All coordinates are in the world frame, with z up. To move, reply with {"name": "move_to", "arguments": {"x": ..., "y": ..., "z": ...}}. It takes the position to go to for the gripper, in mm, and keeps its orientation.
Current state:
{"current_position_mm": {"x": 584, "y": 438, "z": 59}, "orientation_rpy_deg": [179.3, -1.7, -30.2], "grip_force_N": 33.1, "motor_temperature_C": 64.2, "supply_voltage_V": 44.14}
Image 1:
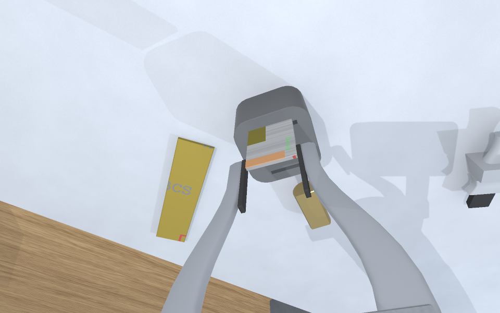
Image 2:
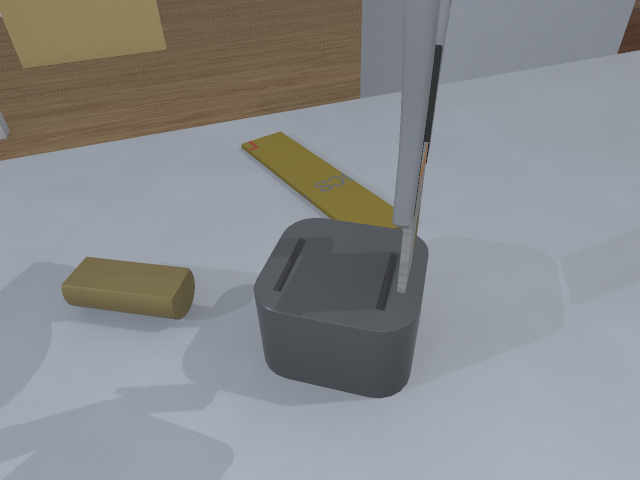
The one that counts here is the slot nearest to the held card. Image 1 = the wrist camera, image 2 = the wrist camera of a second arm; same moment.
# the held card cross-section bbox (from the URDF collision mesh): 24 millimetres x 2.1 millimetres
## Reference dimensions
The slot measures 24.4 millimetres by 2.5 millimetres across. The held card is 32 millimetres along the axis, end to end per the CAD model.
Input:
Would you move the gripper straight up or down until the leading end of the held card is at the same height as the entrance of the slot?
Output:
{"name": "move_to", "arguments": {"x": 584, "y": 438, "z": 54}}
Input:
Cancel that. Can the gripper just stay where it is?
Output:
{"name": "move_to", "arguments": {"x": 584, "y": 438, "z": 59}}
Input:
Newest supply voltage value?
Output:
44.14 V
